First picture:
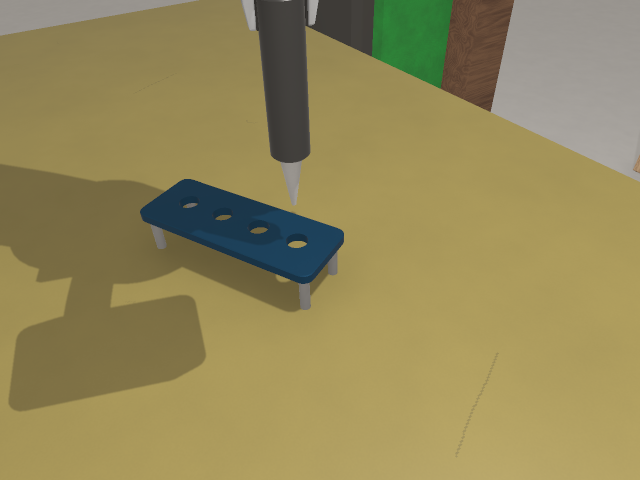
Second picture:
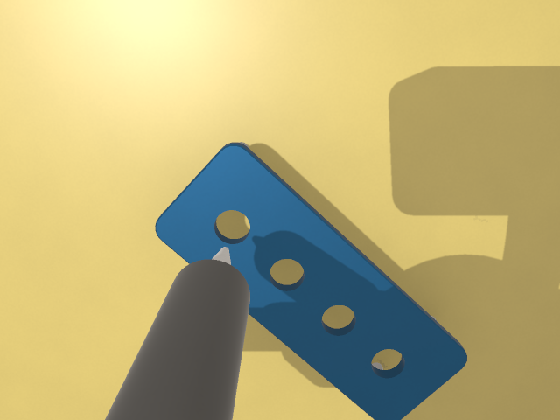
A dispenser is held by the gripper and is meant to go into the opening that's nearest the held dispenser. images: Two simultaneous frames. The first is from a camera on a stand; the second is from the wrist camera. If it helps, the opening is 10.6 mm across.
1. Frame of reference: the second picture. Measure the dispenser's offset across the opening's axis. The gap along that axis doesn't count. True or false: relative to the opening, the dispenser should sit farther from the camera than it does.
True
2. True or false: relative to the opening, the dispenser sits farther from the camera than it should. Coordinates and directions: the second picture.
False
